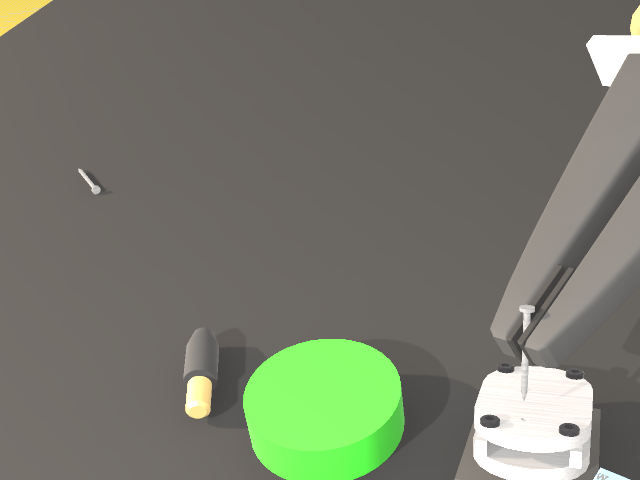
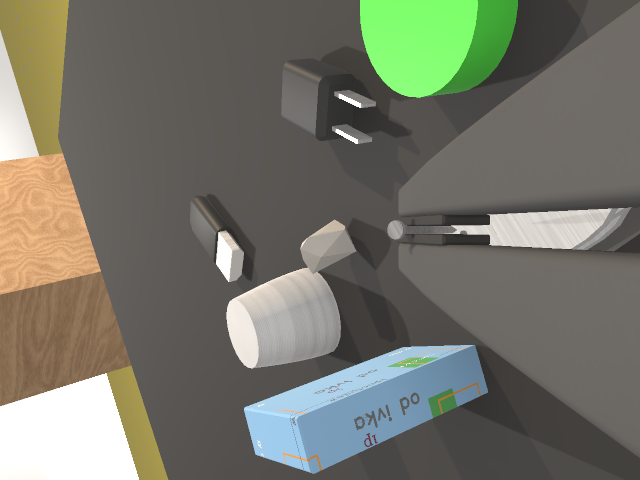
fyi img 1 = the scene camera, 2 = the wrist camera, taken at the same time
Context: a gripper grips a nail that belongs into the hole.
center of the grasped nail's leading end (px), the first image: [523, 400]
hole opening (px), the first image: [525, 419]
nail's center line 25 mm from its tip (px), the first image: [527, 312]
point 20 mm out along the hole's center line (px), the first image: [527, 349]
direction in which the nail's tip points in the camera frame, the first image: [0.02, 0.97, 0.24]
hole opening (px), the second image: [463, 234]
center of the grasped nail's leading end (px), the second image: [456, 229]
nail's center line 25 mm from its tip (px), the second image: [399, 229]
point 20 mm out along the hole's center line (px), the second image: [420, 235]
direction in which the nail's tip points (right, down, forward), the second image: [0.65, 0.00, 0.76]
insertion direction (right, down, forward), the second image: [0.65, 0.00, 0.76]
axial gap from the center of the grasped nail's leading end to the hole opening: 5 mm
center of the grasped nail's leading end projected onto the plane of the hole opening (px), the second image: [466, 229]
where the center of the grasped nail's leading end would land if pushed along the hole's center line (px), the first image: [523, 417]
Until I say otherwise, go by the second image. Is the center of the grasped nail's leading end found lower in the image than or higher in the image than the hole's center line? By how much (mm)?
higher, 1 mm
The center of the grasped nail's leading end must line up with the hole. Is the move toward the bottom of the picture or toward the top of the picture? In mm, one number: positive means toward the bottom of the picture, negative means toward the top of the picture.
+1
